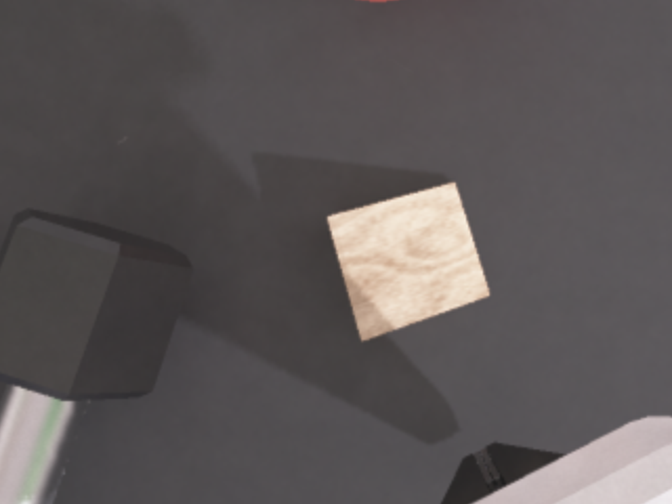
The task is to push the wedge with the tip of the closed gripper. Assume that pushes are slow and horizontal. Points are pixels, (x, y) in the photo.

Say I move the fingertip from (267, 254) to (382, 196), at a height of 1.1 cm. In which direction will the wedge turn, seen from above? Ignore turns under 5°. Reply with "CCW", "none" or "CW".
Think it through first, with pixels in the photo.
In the photo, it goes mostly right.
The center of mass is at (394, 261).
The push's line passes above the center of mass.
Pushing right, above the center of mass, turns it clockwise.
Answer: CW
